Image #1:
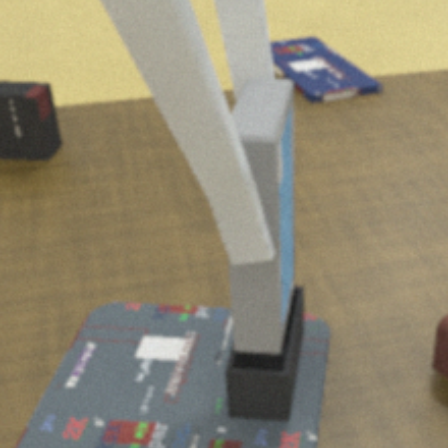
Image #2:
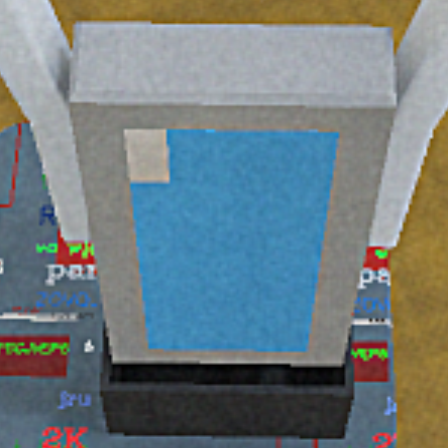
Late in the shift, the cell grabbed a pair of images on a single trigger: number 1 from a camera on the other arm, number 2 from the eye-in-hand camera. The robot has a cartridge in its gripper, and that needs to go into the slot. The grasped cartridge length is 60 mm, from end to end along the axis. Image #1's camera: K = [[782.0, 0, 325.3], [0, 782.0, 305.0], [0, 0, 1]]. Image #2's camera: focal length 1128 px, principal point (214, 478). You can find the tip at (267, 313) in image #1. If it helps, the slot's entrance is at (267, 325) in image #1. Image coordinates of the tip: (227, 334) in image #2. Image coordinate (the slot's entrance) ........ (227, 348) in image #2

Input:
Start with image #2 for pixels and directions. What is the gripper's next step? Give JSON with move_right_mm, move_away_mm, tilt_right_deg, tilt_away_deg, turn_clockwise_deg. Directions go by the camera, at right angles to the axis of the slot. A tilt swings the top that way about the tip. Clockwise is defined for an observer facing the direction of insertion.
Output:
{"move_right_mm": 0.0, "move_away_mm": 0.0, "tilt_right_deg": 0, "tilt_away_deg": 0, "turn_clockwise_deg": 0}
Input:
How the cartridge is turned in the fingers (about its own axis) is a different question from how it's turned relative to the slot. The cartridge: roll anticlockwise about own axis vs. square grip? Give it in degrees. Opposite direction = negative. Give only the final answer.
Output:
0
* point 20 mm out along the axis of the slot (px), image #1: (265, 265)
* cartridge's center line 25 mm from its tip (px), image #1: (264, 234)
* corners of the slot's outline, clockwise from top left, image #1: (253, 285), (299, 288), (283, 371), (231, 368)
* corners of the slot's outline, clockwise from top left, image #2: (113, 310), (342, 314), (344, 386), (109, 382)
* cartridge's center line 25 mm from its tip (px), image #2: (229, 241)
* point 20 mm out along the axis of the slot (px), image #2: (228, 279)
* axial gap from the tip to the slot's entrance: 4.4 mm
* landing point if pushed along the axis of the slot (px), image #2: (227, 348)
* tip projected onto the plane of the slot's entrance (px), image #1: (267, 325)
